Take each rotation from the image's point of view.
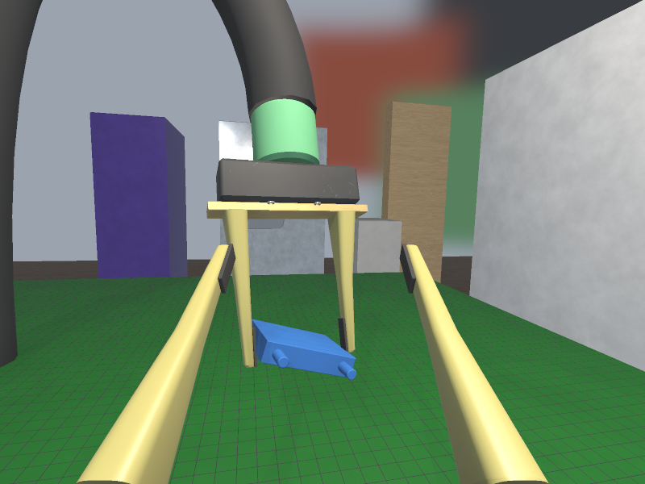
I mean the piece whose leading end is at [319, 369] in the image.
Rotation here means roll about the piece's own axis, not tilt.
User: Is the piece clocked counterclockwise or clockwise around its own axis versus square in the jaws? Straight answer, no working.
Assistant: clockwise
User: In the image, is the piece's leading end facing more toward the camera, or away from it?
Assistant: toward
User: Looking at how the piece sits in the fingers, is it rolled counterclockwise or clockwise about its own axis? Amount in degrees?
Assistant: 18° clockwise
